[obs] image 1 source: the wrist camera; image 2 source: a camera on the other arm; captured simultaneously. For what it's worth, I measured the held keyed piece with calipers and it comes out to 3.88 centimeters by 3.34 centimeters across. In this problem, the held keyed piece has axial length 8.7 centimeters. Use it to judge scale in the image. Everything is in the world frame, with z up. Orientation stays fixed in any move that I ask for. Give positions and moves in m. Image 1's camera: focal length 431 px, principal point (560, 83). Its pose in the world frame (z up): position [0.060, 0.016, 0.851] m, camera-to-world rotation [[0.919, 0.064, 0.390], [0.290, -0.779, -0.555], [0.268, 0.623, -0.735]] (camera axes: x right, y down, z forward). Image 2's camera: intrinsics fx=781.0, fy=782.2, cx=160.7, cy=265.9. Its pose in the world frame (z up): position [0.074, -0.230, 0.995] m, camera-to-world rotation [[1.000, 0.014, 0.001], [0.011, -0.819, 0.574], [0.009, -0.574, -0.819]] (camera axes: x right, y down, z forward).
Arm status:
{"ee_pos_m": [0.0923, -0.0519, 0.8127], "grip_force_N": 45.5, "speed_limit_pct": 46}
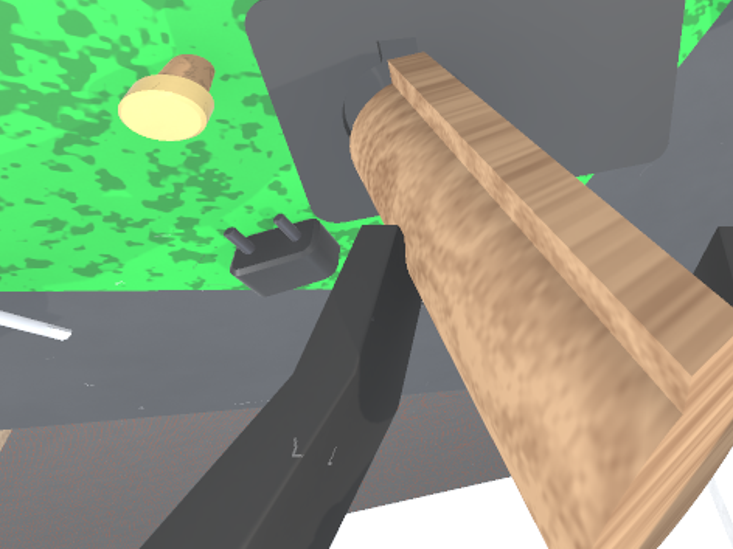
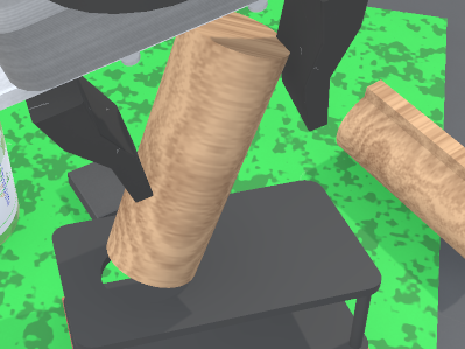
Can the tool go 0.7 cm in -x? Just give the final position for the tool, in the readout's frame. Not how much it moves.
[0.0853, -0.0519, 0.8127]
